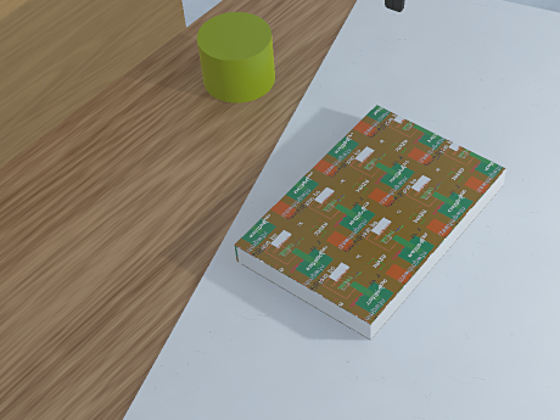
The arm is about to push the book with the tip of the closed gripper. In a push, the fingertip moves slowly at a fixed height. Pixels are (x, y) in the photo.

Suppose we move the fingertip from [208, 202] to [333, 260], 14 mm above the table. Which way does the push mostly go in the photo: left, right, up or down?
right

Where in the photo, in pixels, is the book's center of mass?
[373, 214]

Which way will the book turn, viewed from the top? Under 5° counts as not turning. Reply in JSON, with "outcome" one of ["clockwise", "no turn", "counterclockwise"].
{"outcome": "counterclockwise"}
